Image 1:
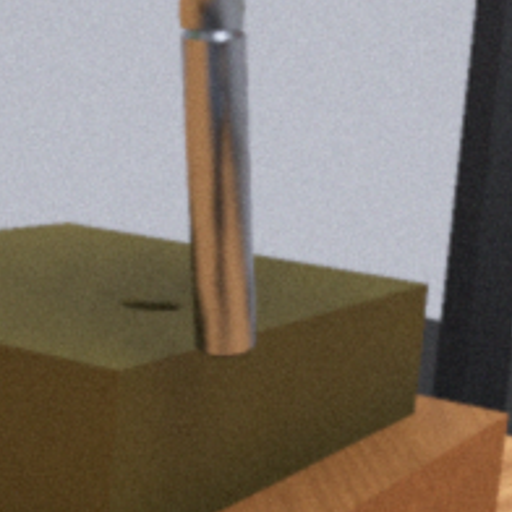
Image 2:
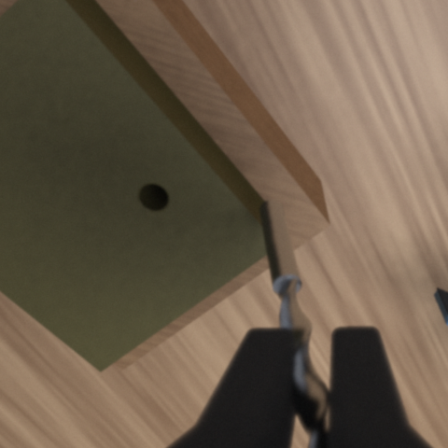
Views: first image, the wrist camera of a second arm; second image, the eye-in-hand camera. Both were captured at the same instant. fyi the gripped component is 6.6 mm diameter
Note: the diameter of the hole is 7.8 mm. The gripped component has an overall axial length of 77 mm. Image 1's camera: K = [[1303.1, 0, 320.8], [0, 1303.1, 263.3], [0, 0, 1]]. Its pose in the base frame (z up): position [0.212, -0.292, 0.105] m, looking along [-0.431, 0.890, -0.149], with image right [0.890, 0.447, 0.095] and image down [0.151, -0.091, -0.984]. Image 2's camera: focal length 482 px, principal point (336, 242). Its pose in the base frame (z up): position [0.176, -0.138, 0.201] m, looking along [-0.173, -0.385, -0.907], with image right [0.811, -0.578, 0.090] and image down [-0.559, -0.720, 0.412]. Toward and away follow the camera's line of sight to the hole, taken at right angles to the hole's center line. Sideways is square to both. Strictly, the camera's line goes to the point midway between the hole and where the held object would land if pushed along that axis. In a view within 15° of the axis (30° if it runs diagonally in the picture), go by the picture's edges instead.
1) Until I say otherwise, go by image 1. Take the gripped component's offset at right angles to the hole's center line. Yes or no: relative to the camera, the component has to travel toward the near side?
No
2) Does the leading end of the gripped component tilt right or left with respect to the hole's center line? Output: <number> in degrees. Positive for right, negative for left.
+7.0
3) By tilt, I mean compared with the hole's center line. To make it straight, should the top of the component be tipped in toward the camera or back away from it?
It should be tipped 11.0 degrees back away from the camera.
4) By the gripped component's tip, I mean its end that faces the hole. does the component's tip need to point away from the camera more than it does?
no
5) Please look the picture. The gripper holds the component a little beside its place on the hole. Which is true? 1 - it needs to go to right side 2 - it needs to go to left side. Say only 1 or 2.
2
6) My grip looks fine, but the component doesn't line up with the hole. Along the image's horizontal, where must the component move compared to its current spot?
To the left of it.
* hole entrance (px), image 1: (151, 304)
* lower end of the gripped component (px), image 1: (225, 348)
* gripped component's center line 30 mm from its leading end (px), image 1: (214, 73)
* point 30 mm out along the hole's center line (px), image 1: (169, 72)
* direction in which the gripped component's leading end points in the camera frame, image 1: [0.01, 0.94, 0.34]
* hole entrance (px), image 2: (153, 198)
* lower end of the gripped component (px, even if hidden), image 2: (271, 208)
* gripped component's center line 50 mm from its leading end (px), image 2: (298, 339)
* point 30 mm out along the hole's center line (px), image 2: (118, 243)
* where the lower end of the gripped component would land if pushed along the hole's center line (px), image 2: (271, 206)
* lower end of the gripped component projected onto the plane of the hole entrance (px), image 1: (224, 363)
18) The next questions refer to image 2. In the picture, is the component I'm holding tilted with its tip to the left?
Yes
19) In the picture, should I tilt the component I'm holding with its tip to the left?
No
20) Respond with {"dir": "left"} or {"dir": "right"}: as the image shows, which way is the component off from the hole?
{"dir": "right"}
